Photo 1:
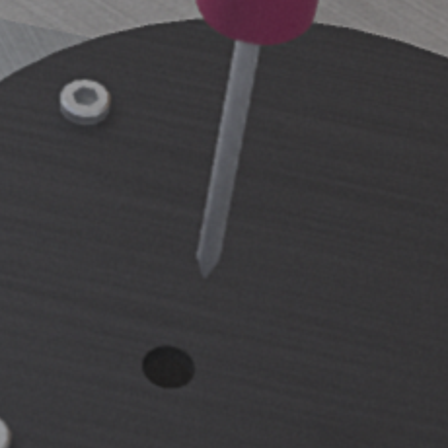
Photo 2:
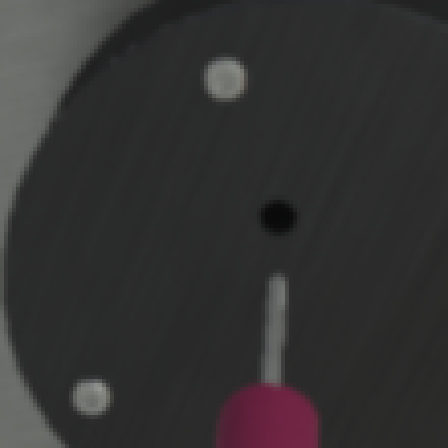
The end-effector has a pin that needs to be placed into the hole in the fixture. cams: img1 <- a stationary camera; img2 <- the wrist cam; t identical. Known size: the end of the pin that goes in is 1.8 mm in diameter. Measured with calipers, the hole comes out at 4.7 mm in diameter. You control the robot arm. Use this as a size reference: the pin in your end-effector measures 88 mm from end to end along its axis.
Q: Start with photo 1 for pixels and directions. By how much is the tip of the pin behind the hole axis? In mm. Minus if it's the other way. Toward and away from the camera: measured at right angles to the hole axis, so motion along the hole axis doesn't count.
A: 0.8

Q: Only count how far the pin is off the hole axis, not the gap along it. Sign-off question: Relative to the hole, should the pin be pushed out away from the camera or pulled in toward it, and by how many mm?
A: In toward the camera, 0.8 mm

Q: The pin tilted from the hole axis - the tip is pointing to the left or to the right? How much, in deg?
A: Left, 1 degree

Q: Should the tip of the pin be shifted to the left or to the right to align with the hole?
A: Left
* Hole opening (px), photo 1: [168, 367]
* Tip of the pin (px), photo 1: [204, 276]
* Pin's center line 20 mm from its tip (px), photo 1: [233, 119]
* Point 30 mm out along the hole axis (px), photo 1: [202, 138]
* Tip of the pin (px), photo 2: [277, 273]
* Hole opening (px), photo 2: [277, 217]
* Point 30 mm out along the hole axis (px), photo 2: [273, 327]
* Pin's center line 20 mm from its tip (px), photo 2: [272, 357]
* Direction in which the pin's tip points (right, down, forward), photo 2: [0.03, -0.44, 0.90]
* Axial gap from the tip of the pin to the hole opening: 11.9 mm
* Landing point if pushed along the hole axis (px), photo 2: [279, 233]
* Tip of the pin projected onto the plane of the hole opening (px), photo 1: [191, 363]
